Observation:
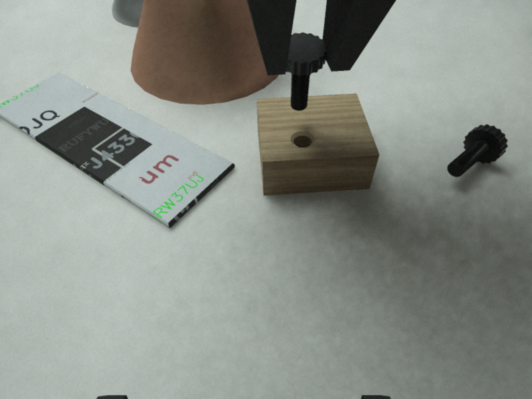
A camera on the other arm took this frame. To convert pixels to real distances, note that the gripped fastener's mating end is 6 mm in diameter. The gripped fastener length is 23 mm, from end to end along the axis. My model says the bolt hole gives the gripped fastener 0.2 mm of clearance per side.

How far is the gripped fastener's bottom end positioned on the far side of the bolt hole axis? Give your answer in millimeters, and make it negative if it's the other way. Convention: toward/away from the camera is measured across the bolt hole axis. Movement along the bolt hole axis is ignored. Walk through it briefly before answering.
Leading end at [298, 105], bolt hole at [302, 139]
Gap along the axis ≈ 8.6 mm
Pushed straight in, it lands at [297, 124]
Its miss has a component of 14.2 px farther from the camera
Scale that way ≈ 1.85 px/mm
Offset = 14.2 / 1.85 = 7.7 mm
=> 7.7

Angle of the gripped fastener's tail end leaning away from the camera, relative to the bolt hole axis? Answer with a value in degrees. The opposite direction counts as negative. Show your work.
Leading end at [298, 105]
20 mm back along its center line: [301, 55]
If it were straight, that would be at [302, 51]
The difference has a component of 4.4 px closer to the camera
At about 1.74 px/mm, that's 4.4 / 1.74 = 2.5 mm
Its tail end leans asin(2.5 / 20) = 7° that way, so its leading end points farther from the camera
=> -7
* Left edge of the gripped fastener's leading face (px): [290, 104]
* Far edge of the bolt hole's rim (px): [303, 133]
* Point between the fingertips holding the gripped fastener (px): [303, 63]
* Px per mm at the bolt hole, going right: 2.9
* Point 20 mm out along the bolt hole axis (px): [306, 90]
